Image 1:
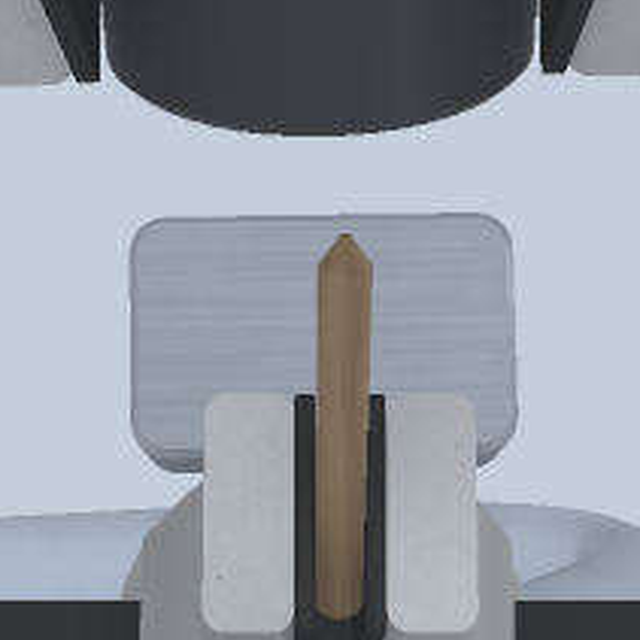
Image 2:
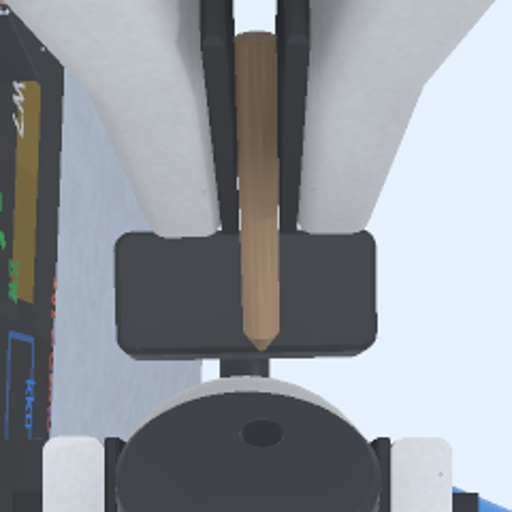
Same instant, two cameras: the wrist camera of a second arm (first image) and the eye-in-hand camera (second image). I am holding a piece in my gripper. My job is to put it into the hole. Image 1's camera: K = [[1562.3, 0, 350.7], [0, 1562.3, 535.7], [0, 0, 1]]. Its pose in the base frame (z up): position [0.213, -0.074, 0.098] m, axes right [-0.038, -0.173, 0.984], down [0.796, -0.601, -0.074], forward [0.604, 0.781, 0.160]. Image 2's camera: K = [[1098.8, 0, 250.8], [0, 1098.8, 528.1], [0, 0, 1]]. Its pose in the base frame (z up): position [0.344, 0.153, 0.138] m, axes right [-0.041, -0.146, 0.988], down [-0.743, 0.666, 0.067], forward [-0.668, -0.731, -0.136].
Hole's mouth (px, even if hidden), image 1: [345, 87]
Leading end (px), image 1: [345, 235]
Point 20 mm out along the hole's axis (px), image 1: [348, 317]
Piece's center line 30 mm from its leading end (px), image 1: [339, 539]
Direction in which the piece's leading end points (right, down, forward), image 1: [0.02, -0.81, -0.59]
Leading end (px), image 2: [261, 348]
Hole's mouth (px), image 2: [262, 432]
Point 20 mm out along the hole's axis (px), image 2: [264, 297]
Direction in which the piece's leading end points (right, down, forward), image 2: [0.02, 0.75, 0.66]
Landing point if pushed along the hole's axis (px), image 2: [260, 420]
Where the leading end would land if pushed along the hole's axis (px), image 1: [344, 100]
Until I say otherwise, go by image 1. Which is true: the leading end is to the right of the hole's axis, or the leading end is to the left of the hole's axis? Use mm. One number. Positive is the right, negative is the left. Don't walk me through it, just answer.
0
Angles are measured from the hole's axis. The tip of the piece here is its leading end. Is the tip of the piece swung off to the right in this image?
Yes.
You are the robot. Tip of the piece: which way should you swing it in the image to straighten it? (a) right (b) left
b
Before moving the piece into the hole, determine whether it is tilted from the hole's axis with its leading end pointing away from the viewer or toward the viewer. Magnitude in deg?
Away, 1.3°
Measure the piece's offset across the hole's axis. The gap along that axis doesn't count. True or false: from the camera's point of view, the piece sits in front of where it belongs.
True
